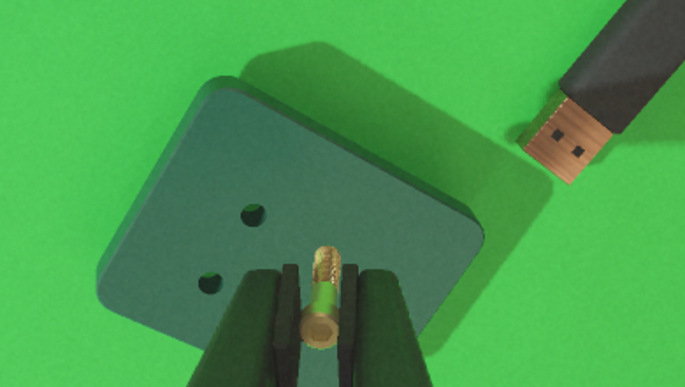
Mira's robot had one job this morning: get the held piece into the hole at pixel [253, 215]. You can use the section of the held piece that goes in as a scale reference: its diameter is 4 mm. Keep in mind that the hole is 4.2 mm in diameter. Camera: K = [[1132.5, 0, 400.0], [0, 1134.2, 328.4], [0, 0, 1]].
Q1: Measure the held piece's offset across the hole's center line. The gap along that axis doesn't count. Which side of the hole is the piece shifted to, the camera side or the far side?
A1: The far side, 2.7 mm.
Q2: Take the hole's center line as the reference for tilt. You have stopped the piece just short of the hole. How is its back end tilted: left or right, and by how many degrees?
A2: Left, 13.5°
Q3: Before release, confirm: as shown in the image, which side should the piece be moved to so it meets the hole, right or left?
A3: Left
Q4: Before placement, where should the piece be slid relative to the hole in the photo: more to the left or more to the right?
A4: It should be slid more to the left.
